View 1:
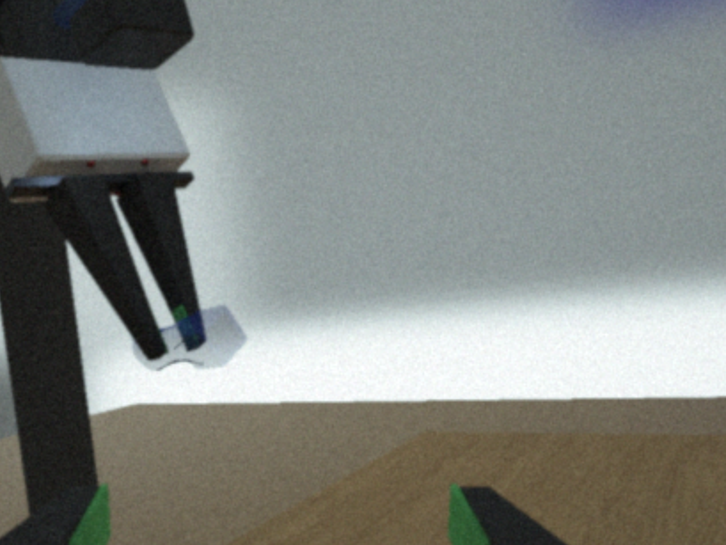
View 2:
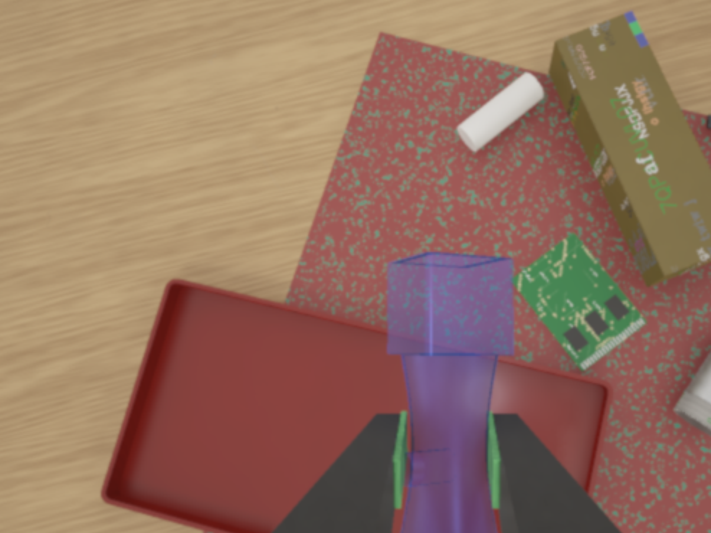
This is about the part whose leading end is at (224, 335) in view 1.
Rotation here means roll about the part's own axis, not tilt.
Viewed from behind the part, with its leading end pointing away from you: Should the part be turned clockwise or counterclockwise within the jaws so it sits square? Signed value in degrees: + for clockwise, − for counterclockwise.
-28
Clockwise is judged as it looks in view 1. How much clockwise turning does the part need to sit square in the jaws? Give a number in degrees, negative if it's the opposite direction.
28
